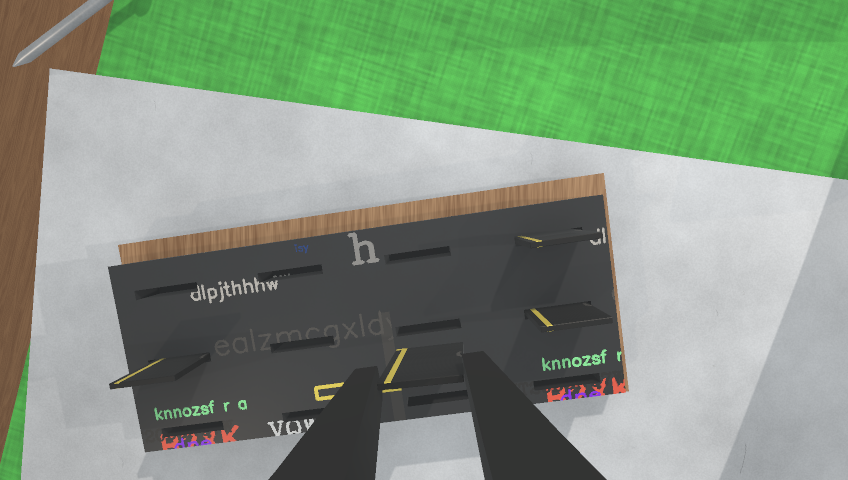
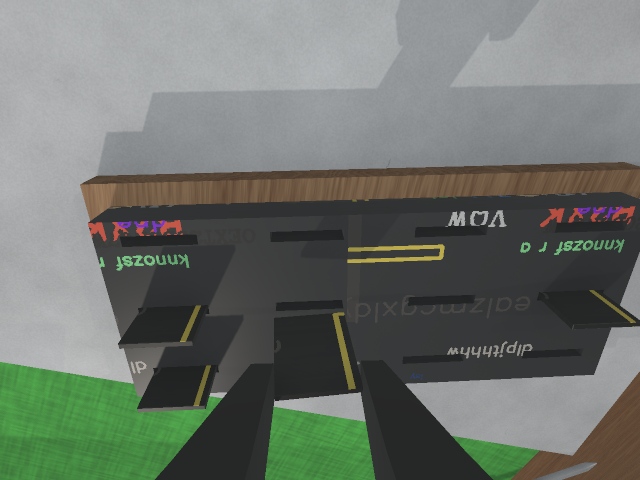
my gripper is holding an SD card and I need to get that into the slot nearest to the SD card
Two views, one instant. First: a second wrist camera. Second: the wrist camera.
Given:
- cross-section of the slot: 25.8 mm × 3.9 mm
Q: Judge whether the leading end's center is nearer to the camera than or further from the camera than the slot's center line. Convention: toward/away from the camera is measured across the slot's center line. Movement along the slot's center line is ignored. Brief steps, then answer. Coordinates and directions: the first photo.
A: The first photo: leading end at (429,348), slot at (428,327)
The second photo: leading end at (309,317), slot at (309,305)
Let g be the gap along the axis, d the offset away from the first photo's camera, and s the offset to the right in the first photo
s ≈ 1.0 mm
In the first photo it looks 7.2 mm out along the axis: 0.3 g + 0.96 d - 0.01 s = 7.2
In the second photo it looks 3.9 mm out along the axis: 0.56 g - 0.81 d - 0.17 s = 3.9
Solving: g = 12.5 mm, d = 3.6 mm
Final answer: Further

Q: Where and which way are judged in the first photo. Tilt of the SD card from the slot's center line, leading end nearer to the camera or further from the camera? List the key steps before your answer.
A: If it were straight, the SD card would be seen about 20° from end-on
It's seen about 17° from end-on
Its tail end leans 20 - 17 = 3° nearer to the camera, so its leading end points further from the camera
Final answer: Further

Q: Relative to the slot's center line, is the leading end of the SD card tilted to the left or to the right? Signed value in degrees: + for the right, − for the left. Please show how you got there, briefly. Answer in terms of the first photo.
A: Leading end at (429,348)
30 mm back along its center line: (420,380)
If it were straight, that would be at (428,387)
The difference has a component of 8.2 px to the left
At about 3.6 px/mm, that's 8.2 / 3.6 = 2.3 mm
Its tail end leans asin(2.3 / 30) = 4° that way, so its leading end points to the right
Final answer: 4

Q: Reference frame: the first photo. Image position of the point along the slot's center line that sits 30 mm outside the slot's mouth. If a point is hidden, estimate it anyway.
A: (426,356)

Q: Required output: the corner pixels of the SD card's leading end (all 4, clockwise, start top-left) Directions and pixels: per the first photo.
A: (396,349), (462,341), (463,347), (397,354)

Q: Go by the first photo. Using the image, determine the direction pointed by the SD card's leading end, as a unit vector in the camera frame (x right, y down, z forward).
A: [0.10, 0.00, 0.99]

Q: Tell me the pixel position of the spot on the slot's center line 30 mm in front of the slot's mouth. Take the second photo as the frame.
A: (311,361)

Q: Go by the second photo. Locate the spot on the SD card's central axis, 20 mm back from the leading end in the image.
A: (315,360)

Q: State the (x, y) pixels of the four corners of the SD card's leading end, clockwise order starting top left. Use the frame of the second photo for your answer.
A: (273,317), (343,311), (343,316), (274,322)

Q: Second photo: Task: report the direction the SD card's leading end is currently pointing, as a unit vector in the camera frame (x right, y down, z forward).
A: [-0.11, -0.47, 0.87]

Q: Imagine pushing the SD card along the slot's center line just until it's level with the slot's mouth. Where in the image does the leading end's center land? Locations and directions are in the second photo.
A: (308,297)

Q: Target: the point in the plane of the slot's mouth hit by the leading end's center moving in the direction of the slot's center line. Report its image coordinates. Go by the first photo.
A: (430,336)

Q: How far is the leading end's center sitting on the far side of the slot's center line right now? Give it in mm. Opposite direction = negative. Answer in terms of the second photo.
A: -3.8

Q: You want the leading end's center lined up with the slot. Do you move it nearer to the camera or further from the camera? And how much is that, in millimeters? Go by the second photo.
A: 3.8 mm further
